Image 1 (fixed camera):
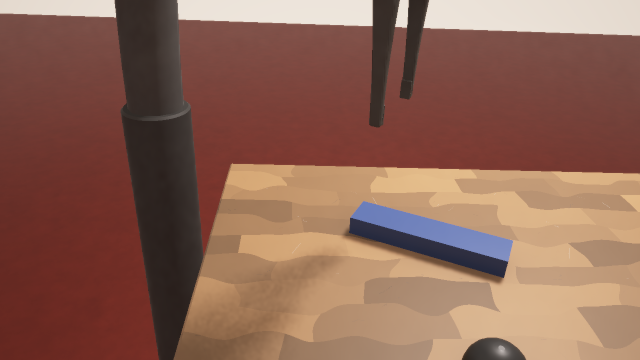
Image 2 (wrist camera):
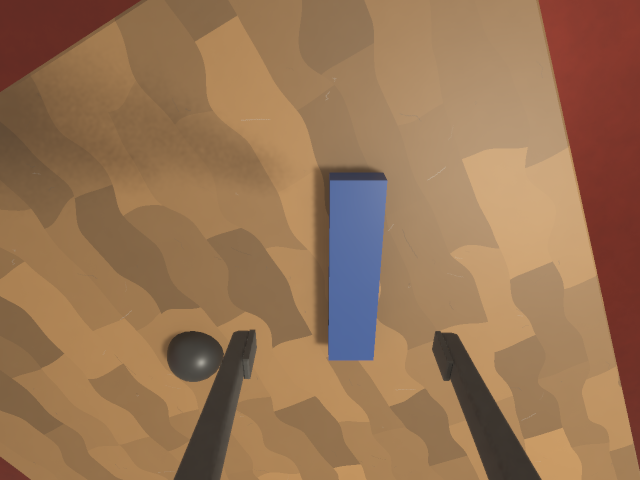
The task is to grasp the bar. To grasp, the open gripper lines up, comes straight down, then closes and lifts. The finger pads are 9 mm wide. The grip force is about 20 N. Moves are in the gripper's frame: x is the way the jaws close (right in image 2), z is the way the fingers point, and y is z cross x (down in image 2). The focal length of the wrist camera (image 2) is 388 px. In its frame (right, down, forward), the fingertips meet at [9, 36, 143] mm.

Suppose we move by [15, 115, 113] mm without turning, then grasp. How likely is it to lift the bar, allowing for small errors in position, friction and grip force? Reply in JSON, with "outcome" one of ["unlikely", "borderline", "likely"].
{"outcome": "borderline"}

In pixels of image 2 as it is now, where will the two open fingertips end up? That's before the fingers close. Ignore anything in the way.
[307, 358] and [393, 359]

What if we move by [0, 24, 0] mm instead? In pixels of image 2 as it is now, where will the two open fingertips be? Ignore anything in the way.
[260, 386] and [424, 388]

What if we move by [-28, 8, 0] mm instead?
[183, 354] and [355, 355]

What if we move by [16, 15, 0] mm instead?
[300, 369] and [468, 371]

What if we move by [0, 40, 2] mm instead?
[263, 409] and [418, 410]
